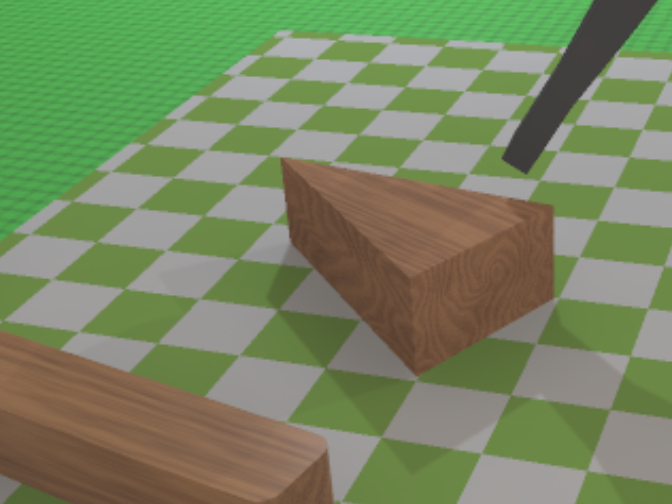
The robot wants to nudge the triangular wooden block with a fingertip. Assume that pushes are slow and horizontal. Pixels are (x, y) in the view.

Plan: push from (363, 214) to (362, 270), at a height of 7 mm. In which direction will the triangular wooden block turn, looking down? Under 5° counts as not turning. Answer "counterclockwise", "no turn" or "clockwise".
counterclockwise

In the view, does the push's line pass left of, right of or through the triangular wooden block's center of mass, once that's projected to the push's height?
Left of it
